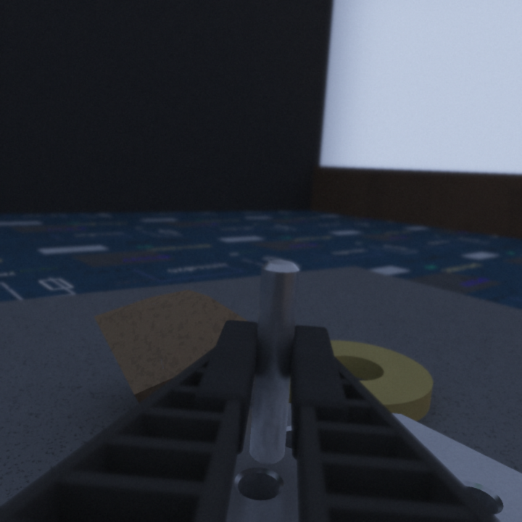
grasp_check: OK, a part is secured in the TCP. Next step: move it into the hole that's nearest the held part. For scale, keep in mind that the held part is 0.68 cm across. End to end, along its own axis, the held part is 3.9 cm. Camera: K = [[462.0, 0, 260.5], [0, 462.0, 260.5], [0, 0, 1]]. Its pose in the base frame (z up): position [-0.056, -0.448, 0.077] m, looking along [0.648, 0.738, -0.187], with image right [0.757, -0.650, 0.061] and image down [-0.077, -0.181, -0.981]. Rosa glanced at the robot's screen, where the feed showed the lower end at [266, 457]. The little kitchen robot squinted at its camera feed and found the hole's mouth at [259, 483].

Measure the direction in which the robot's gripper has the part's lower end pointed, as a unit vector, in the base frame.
[0.00, 0.00, -1.00]
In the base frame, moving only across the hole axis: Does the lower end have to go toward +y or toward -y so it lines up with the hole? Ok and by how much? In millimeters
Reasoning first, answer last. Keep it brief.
Move to the right ≈ -1.1 mm, along [0.73, -0.69, 0.00]
Move away from the viewer ≈ -3.8 mm, along [0.69, 0.73, 0.00]
y: -1.1 × -0.69 + -3.8 × 0.73 = -2.0 mm
Answer: 2.0 mm -y
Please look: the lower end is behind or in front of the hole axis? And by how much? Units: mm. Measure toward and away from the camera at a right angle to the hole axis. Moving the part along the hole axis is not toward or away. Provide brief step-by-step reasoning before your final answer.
Lower end at [266, 457], hole at [259, 483]
Gap along the axis ≈ 2.9 mm
Pushed straight in, it lands at [265, 470]
Its miss has a component of 12.9 px away from the viewer
Scale that way ≈ 3.36 px/mm
Offset = 12.9 / 3.36 = 3.8 mm
Answer: 3.8 mm behind
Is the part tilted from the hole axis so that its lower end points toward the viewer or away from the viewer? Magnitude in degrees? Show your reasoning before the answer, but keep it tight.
If it were straight, the part would be seen about 56° from end-on
It's seen about 56° from end-on
Its top leans 56 - 56 = 0°
Answer: 0 degrees
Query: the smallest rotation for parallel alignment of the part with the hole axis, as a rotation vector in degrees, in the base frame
[0, 0, 0]
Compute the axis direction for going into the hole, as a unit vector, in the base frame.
[0.00, 0.00, -1.00]
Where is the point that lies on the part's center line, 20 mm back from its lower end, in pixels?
[273, 360]
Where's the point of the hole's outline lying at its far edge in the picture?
[260, 469]
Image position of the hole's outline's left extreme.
[238, 481]
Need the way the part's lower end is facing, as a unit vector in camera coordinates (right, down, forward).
[-0.06, 0.98, 0.19]
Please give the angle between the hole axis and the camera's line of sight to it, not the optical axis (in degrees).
54
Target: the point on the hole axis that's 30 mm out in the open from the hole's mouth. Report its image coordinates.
[269, 330]
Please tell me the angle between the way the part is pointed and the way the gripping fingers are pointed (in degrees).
90
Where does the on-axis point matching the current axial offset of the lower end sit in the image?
[260, 469]
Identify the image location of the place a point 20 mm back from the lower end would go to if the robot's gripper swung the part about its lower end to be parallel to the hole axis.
[273, 360]
